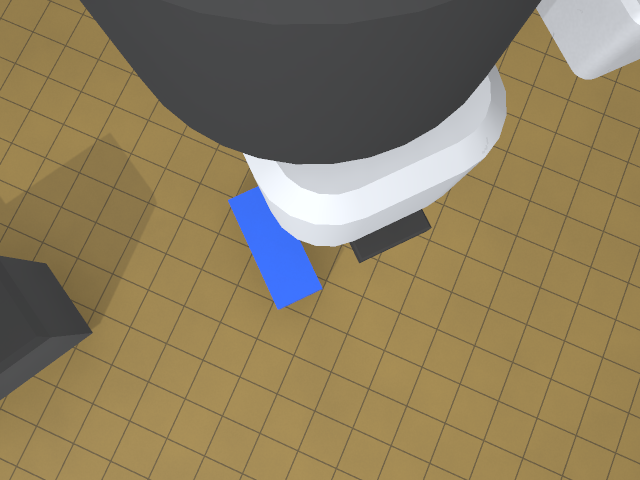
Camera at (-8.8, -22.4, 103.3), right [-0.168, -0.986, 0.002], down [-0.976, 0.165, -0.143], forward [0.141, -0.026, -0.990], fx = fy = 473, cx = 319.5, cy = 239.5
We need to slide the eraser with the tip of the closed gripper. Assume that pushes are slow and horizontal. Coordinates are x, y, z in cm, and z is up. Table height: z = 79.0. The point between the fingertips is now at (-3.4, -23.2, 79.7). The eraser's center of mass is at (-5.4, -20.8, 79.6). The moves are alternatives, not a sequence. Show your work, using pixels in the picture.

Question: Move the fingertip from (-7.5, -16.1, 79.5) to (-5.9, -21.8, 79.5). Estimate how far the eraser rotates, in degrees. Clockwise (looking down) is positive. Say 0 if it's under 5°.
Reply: Center of mass: (275, 245)
Path: (188, 303) to (297, 252)
Looking along the push, its line passes 0.8 cm right of the center of mass.
Pushing on the right turns it counterclockwise.
Answer: -24

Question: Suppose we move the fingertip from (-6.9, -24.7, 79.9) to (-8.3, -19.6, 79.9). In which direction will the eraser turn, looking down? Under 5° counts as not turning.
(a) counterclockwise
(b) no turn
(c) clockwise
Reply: Center of mass: (275, 245)
Path: (357, 261) to (260, 307)
Looking along the push, its line passes 2.5 cm left of the center of mass.
Pushing on the left turns it clockwise.
Answer: c

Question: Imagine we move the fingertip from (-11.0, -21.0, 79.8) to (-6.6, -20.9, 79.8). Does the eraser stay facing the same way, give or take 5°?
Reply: Center of mass: (275, 245)
Path: (297, 357) to (281, 268)
Looking along the push, its line passes 0.1 cm right of the center of mass.
That leaves almost no lever to turn it.
Answer: Yes
